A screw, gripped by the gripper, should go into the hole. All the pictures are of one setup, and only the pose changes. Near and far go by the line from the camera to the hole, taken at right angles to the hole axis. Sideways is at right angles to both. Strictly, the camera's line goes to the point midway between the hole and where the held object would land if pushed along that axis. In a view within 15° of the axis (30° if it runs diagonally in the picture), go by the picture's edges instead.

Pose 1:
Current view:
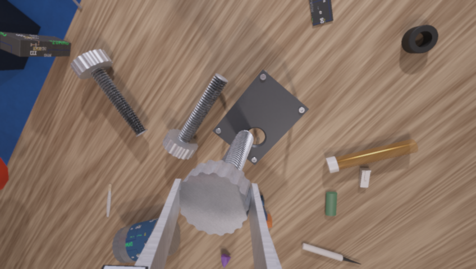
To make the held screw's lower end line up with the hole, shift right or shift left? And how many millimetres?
right, 11 mm

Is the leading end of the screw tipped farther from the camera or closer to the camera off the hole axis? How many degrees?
closer, 2 degrees
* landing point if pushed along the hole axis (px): [245, 135]

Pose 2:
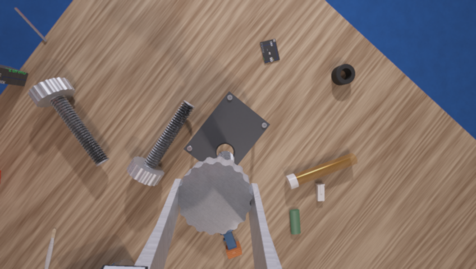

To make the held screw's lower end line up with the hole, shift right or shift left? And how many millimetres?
0 mm

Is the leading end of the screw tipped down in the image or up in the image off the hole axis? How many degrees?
up, 1 degree
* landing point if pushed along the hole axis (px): [225, 155]

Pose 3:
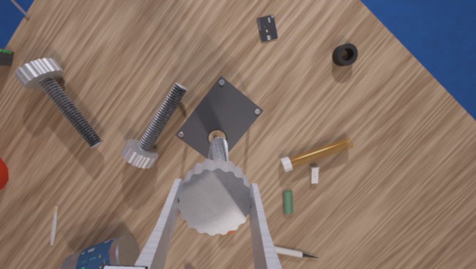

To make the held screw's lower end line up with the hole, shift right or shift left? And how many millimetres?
left, 3 mm

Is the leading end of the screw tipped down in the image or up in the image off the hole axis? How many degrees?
up, 2 degrees
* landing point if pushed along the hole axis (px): [219, 140]

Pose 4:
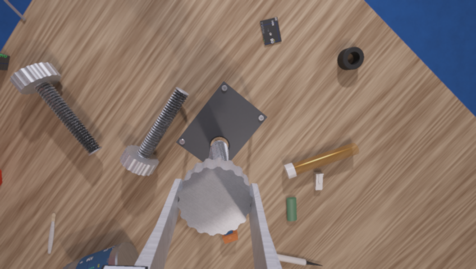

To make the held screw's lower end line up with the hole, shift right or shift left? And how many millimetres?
0 mm

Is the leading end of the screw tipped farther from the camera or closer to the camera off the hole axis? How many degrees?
0 degrees
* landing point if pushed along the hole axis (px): [219, 146]

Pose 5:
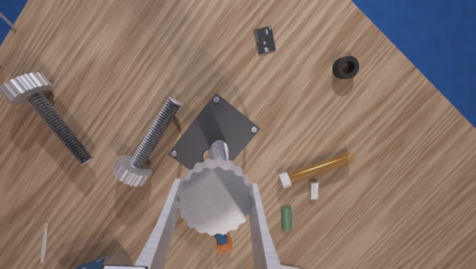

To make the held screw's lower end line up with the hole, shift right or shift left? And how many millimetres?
left, 7 mm

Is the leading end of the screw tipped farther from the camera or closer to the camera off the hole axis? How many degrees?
0 degrees
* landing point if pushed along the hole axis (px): [219, 147]

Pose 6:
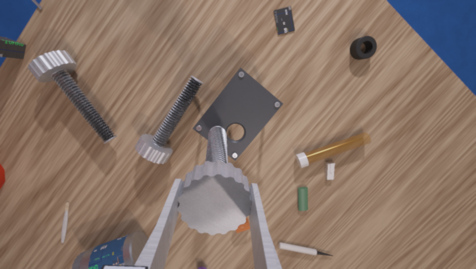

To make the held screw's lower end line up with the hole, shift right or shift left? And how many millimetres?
right, 21 mm

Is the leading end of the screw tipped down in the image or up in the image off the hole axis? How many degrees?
up, 10 degrees
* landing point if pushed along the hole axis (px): [217, 130]

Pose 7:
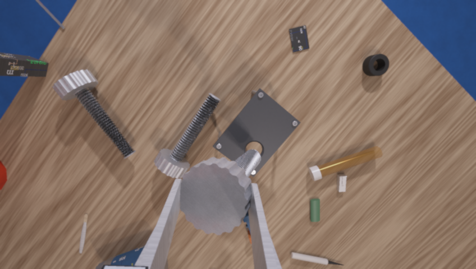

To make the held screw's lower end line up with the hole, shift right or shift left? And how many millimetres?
right, 5 mm

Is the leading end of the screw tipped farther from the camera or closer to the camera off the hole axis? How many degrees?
farther, 12 degrees
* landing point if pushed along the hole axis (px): [250, 151]

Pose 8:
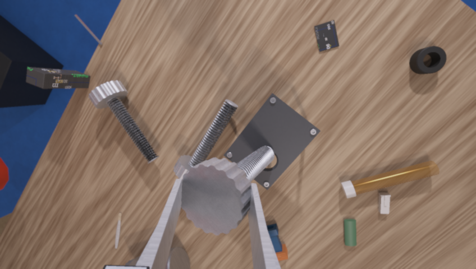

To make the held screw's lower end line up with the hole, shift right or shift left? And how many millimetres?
right, 3 mm
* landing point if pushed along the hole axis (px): [266, 153]
